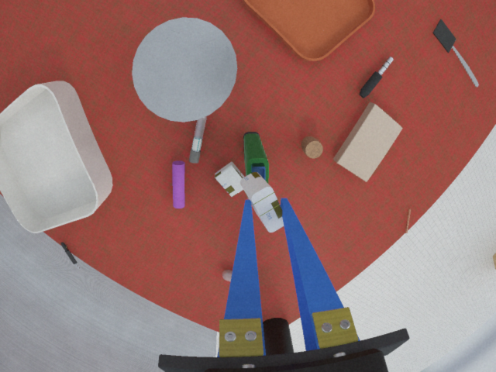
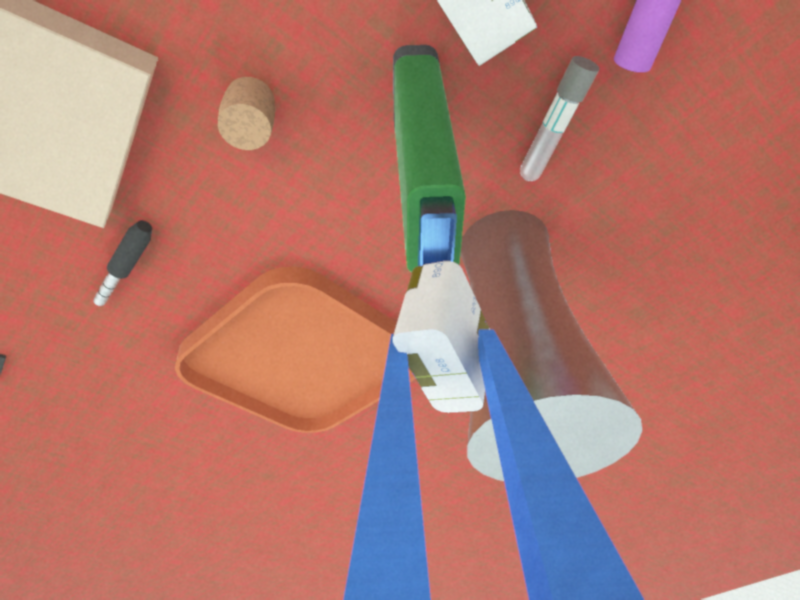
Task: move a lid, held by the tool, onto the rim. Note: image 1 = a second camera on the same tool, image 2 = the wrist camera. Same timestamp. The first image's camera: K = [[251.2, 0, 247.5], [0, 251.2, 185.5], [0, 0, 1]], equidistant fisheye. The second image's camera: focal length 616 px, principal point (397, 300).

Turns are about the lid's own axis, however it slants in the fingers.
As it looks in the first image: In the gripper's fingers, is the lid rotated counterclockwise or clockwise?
counterclockwise
